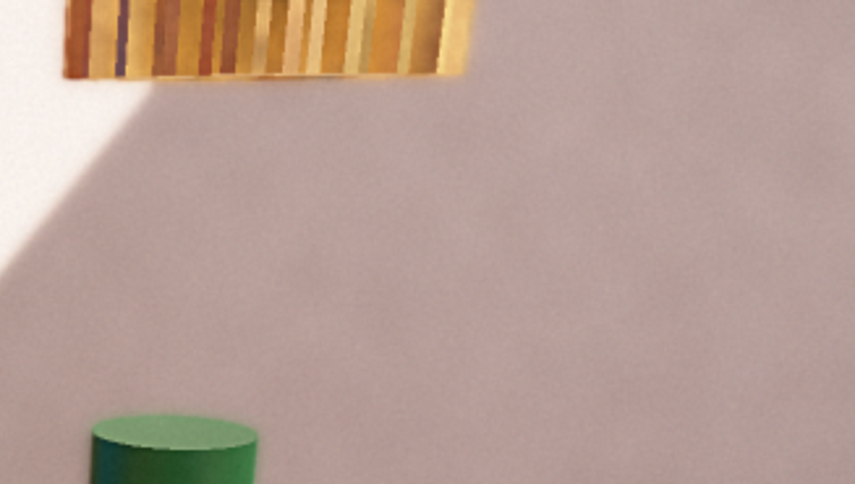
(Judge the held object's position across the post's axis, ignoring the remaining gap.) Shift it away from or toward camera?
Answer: Toward
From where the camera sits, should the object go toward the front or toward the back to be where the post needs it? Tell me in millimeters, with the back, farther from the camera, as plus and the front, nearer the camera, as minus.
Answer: -12.0 mm
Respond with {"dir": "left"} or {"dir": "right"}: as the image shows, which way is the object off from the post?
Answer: {"dir": "right"}
